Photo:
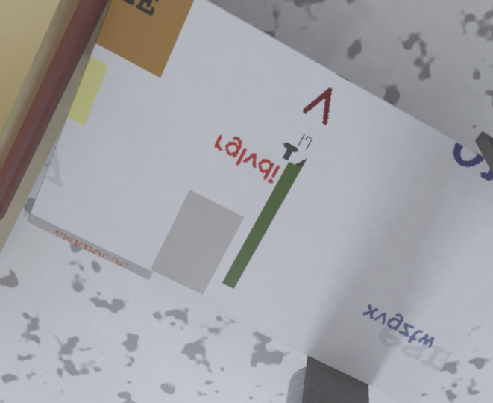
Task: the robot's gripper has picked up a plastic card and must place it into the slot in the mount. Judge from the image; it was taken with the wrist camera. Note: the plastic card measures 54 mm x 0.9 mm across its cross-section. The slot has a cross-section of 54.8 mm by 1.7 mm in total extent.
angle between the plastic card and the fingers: 88°
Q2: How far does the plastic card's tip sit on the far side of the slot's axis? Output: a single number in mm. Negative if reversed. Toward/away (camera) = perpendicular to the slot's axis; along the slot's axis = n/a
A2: -1
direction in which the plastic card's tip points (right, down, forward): [-0.87, -0.46, -0.17]
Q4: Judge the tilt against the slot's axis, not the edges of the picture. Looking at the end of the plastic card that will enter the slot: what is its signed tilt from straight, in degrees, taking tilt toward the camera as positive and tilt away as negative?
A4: -4°
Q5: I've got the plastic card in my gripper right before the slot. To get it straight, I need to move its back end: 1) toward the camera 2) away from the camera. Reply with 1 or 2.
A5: 2
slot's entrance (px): (54, 95)
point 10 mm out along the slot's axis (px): (106, 126)
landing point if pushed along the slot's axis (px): (56, 89)
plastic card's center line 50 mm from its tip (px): (324, 229)
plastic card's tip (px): (73, 100)
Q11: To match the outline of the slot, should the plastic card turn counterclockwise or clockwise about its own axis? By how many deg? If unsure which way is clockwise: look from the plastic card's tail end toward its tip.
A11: 0°
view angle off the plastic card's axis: 74°
